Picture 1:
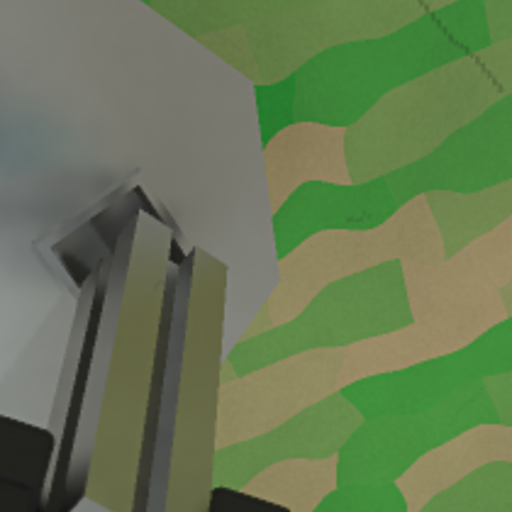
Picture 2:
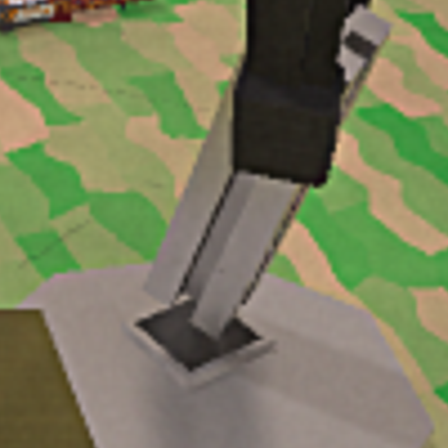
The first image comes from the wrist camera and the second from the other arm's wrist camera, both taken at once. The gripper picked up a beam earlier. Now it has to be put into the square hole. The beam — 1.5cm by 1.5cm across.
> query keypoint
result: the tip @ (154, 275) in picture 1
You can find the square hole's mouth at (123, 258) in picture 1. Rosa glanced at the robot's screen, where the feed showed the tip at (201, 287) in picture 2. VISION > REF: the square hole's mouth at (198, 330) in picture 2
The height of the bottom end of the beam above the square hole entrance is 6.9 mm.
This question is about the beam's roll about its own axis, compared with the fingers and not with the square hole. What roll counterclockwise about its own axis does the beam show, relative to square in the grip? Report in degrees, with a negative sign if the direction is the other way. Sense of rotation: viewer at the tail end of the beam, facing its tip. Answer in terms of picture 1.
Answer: -16.4
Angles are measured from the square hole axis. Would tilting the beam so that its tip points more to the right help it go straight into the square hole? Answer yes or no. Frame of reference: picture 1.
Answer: no
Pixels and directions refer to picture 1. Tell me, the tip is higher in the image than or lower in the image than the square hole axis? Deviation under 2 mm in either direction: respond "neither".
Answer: neither
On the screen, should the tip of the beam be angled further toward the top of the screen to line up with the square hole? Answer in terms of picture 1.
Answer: No
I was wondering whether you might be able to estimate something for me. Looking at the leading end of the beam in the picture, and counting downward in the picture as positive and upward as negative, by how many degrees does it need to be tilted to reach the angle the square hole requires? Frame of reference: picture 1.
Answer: +10.7°
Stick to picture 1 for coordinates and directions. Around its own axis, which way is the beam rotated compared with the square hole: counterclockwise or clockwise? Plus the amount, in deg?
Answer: 24.4 degrees counterclockwise
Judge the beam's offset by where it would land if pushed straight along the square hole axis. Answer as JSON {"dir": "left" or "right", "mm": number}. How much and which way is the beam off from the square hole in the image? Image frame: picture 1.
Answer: {"dir": "right", "mm": 2.9}
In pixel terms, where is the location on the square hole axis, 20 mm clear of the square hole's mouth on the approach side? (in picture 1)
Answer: (157, 303)
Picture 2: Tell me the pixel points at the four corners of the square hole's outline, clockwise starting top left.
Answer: (133, 322), (206, 292), (263, 338), (189, 371)
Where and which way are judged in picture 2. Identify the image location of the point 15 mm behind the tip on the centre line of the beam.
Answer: (227, 234)
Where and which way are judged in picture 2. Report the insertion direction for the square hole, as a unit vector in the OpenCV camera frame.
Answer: [0.04, 0.79, 0.61]
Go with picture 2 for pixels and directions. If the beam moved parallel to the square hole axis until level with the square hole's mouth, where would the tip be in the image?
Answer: (199, 319)
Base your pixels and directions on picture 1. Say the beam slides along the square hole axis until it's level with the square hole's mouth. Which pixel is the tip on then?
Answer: (142, 260)
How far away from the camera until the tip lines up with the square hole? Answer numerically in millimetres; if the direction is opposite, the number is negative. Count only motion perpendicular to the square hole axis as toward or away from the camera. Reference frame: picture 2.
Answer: -3.0
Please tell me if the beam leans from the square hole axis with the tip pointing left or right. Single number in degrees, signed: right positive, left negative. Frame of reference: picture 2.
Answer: -13.3
